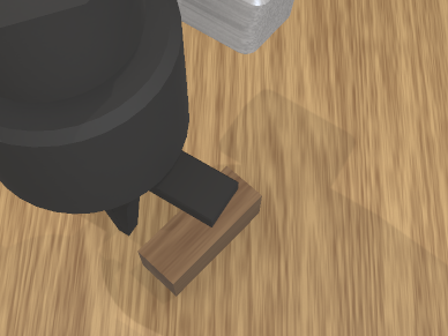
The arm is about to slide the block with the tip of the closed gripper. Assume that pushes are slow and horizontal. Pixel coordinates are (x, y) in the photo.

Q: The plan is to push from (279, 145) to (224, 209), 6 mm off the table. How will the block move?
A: It slides along with almost no turn.
